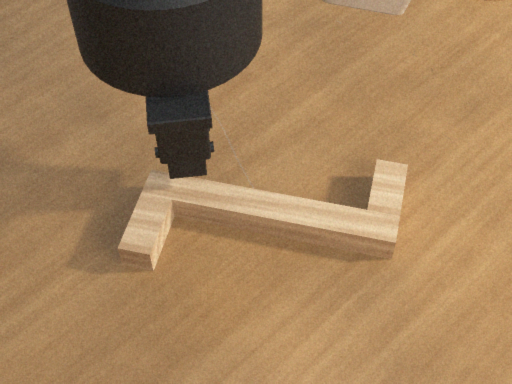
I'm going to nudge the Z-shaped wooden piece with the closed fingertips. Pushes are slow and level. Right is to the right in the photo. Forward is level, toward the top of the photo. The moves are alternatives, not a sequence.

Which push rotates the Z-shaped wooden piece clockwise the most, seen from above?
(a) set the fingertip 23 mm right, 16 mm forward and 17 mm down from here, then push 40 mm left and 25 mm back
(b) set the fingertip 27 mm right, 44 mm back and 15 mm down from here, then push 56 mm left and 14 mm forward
(b)
